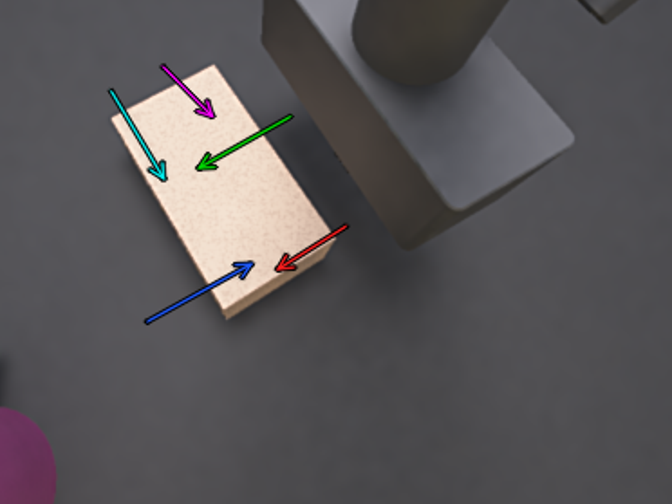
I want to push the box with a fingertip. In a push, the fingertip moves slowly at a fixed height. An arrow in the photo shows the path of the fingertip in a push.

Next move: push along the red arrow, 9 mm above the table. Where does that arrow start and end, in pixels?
From [346, 226] to [278, 269]

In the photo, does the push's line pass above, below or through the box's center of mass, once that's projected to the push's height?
Below it

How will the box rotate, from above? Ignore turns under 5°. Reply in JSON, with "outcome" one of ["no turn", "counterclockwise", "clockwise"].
{"outcome": "clockwise"}
